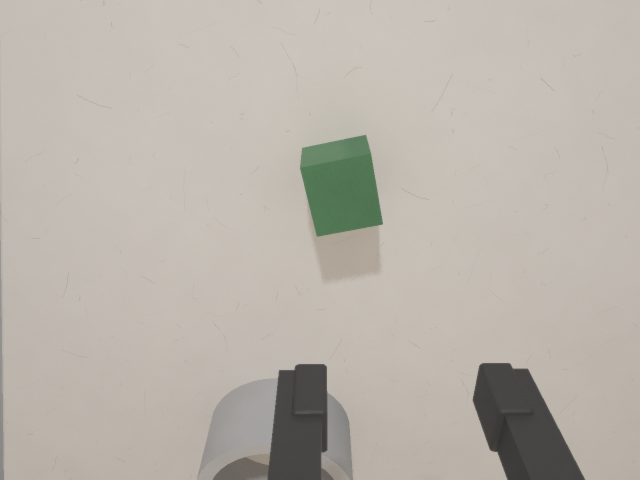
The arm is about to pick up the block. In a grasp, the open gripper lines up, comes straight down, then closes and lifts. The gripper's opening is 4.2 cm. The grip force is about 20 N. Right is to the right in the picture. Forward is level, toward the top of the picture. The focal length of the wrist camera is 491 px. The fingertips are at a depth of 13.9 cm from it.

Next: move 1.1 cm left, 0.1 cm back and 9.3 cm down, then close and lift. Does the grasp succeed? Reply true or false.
false

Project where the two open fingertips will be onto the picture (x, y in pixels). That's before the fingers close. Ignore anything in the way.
(300, 232) and (393, 231)
